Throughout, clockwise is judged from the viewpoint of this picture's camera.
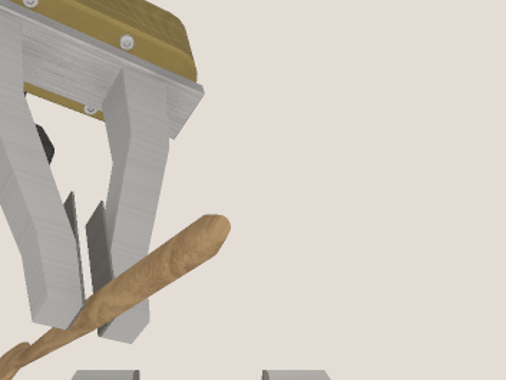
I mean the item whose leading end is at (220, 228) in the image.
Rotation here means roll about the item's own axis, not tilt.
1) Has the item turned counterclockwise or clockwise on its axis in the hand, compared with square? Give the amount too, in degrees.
clockwise, 28.5°
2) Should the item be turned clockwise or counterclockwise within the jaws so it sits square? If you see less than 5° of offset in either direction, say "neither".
counterclockwise
